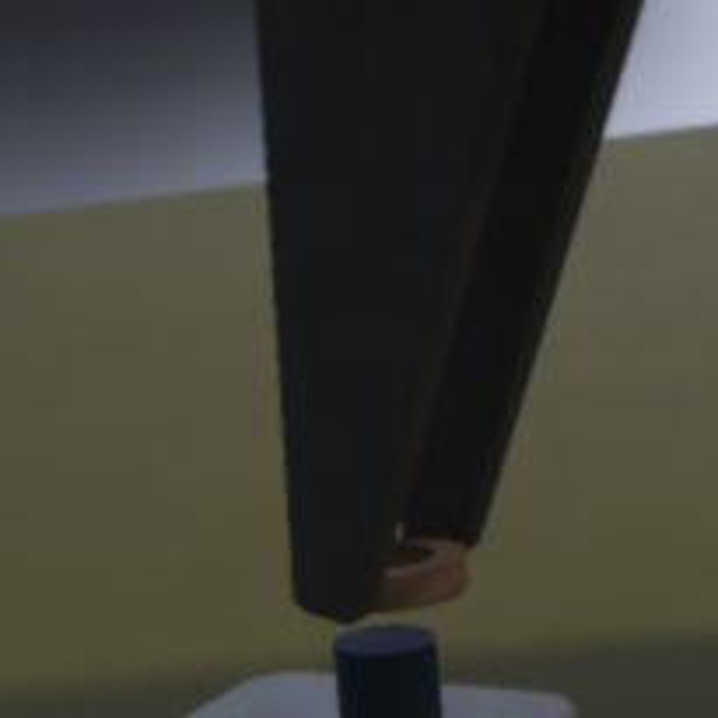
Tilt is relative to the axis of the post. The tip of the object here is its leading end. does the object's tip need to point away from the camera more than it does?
yes

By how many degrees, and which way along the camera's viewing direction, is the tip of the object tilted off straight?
3° toward the camera
